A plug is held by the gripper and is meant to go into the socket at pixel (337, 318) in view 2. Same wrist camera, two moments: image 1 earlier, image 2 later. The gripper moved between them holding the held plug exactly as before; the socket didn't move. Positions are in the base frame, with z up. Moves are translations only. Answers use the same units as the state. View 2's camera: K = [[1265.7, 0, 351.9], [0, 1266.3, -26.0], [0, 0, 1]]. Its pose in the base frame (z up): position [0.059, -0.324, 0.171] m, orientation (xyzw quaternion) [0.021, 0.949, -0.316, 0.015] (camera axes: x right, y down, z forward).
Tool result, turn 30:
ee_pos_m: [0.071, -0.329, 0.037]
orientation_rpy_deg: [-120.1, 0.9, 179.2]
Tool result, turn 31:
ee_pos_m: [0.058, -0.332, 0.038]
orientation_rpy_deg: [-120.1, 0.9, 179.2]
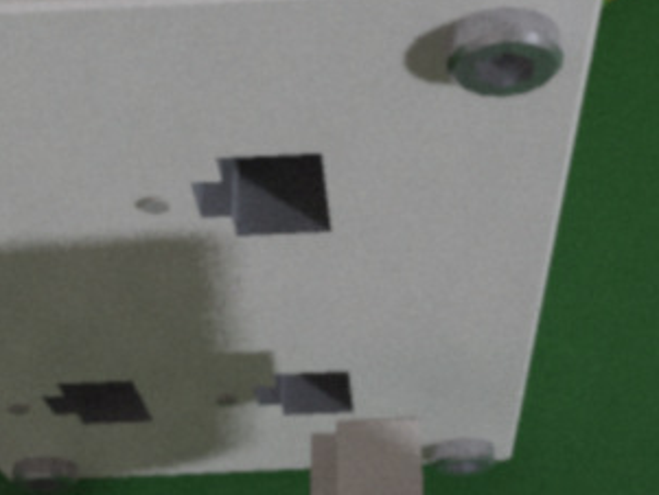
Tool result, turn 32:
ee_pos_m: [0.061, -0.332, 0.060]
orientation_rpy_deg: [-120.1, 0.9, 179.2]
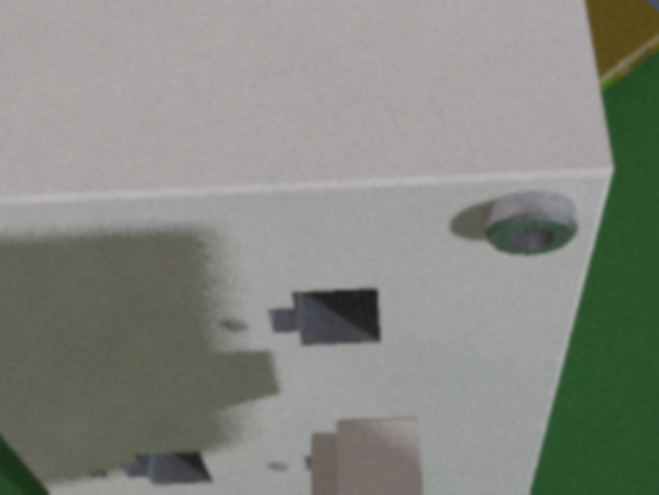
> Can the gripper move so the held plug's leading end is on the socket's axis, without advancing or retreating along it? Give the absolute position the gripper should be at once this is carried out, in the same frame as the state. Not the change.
[0.064, -0.332, 0.065]

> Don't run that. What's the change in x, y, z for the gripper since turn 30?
[-0.010, -0.003, 0.023]

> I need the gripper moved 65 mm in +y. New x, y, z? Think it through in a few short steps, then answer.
Now at [0.061, -0.332, 0.060]
Move by [0.000, 0.065, 0.000]
x: 0.061 + 0.000 = 0.061
y: -0.332 + 0.065 = -0.267
z: 0.060 + 0.000 = 0.060
Final answer: [0.061, -0.267, 0.060]
